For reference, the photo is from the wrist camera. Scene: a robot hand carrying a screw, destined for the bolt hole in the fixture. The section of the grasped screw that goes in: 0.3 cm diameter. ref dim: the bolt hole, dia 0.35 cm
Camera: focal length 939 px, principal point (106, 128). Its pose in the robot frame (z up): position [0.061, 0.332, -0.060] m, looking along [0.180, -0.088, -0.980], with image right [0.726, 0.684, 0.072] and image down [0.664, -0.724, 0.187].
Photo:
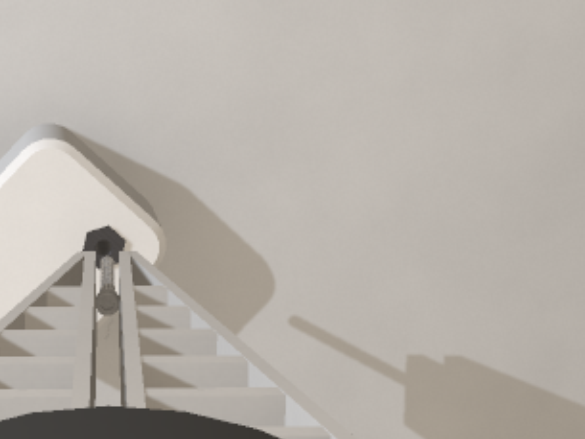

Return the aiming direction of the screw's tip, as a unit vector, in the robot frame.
[0.06, 0.04, -1.00]
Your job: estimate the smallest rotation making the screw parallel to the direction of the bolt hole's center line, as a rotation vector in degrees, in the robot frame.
[-2, 3, 0]
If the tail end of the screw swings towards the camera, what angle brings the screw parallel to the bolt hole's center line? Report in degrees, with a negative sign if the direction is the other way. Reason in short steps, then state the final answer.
If it were straight, the screw would be seen about 19° from end-on
It's seen about 18° from end-on
Its tail end leans 19 - 18 = 1° towards the camera, so its tip points away from the camera
=> -1
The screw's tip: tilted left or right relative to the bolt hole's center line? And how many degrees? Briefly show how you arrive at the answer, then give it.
Tip at (107, 262)
20 mm back along its center line: (107, 294)
If it were straight, that would be at (114, 295)
The difference has a component of 6.7 px left
At about 5.05 px/mm, that's 6.7 / 5.05 = 1.3 mm
Its tail end leans asin(1.3 / 20) = 4° that way, so its tip points right
=> Right, 4 degrees
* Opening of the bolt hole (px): (103, 248)
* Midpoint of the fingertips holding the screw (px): (107, 292)
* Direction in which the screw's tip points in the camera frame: [0.00, -0.18, 0.98]
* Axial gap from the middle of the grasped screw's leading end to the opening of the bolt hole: 10.0 mm
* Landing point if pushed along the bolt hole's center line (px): (104, 248)
